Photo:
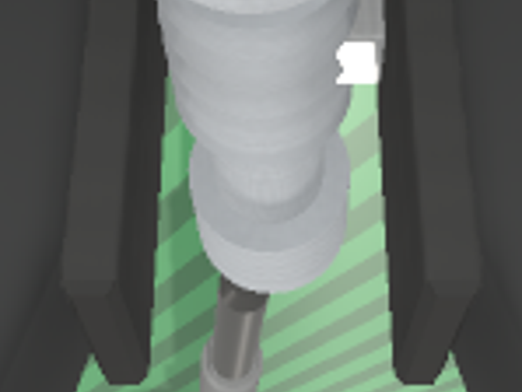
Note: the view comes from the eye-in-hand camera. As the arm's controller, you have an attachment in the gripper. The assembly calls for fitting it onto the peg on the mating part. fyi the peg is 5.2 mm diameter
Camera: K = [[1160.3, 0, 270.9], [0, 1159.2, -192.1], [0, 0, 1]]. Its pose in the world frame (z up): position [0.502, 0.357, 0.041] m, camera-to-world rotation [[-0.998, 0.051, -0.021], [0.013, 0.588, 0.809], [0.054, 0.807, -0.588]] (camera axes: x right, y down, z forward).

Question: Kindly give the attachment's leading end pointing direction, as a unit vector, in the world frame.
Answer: [-0.01, 1.00, 0.04]
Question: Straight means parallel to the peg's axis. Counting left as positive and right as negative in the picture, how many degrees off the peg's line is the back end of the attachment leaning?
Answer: 5°
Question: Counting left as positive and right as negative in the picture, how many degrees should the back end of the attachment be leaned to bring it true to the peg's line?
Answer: -5°
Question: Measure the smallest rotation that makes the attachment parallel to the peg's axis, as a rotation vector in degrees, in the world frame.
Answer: [-2, 0, -5]
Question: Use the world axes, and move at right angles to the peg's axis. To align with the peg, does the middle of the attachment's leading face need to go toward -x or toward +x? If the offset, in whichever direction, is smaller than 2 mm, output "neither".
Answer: neither
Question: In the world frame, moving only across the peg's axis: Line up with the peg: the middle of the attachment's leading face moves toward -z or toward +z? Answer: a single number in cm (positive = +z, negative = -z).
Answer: 0.0
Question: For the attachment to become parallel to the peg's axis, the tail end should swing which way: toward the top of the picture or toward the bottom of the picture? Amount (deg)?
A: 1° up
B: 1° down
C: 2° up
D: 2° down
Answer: D
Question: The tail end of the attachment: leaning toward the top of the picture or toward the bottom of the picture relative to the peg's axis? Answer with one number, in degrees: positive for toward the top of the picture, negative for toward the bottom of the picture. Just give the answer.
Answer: 2
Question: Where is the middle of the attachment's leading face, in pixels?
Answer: (272, 216)
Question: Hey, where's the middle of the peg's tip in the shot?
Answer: (245, 281)
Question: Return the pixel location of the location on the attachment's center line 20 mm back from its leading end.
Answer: (265, 115)
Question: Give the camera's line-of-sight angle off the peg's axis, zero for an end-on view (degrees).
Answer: 14
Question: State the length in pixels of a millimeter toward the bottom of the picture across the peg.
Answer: 10.8
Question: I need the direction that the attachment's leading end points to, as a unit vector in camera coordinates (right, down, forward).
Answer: [0.02, 0.62, 0.78]
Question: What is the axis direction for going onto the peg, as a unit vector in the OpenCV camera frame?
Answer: [-0.06, 0.59, 0.81]
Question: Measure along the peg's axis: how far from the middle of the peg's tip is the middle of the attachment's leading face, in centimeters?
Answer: Hard to tell when looking along the axis: roughly 2 to 3.3 cm. A side view would help.
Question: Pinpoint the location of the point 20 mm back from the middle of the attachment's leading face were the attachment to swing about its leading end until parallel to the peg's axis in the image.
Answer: (290, 126)
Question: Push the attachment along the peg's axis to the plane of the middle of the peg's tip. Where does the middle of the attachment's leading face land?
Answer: (258, 286)
